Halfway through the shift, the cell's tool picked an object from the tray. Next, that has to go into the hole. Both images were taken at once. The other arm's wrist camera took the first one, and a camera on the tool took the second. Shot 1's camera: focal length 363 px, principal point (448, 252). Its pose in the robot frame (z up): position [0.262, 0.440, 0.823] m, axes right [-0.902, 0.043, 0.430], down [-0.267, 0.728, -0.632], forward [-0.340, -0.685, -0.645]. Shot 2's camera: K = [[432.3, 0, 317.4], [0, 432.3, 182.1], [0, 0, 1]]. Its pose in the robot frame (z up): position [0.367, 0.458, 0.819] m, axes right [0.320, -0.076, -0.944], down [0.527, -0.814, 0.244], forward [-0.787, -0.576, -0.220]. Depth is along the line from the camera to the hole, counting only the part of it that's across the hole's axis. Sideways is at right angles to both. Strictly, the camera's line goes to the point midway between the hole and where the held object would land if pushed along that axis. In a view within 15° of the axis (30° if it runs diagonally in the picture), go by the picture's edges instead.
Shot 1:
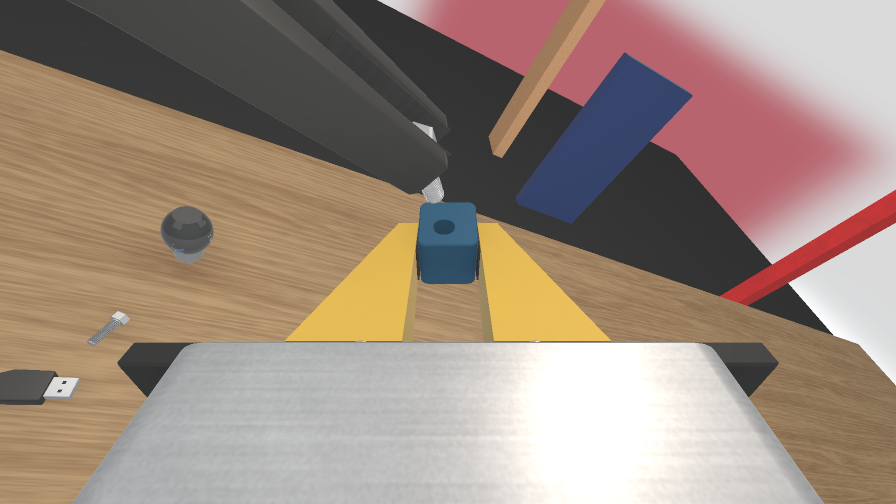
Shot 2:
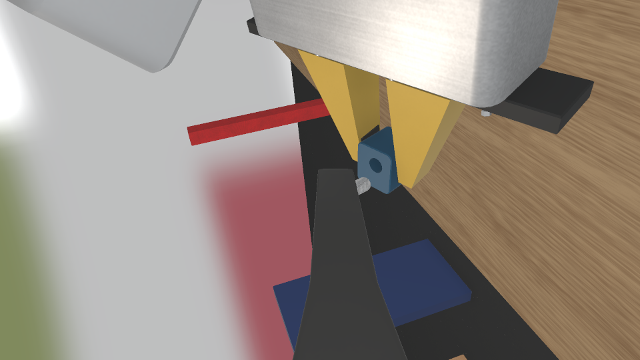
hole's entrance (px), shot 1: (444, 226)
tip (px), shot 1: (434, 195)
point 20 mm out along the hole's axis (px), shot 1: (443, 172)
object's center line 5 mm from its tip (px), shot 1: (430, 185)
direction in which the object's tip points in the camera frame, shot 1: [0.17, 0.40, 0.90]
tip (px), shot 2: (364, 183)
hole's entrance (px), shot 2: (375, 165)
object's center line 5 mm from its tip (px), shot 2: (358, 186)
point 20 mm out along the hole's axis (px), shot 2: (343, 186)
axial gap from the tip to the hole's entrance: 10.2 mm
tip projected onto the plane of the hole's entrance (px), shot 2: (380, 173)
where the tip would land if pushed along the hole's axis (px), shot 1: (435, 221)

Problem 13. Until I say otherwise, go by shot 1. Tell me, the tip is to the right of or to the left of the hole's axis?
left

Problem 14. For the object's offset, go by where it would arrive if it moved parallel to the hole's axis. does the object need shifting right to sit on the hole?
yes

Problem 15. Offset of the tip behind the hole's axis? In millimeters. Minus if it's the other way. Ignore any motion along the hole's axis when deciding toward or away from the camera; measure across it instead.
2.7

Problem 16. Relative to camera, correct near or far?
Near

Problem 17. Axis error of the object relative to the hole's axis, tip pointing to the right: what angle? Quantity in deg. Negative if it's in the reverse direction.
11

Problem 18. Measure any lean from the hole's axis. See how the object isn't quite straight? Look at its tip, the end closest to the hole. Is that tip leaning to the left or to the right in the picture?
Right

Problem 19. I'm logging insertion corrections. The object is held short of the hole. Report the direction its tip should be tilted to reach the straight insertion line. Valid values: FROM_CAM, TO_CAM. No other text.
TO_CAM

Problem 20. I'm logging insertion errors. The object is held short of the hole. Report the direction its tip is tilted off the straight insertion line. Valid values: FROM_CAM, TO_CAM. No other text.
FROM_CAM
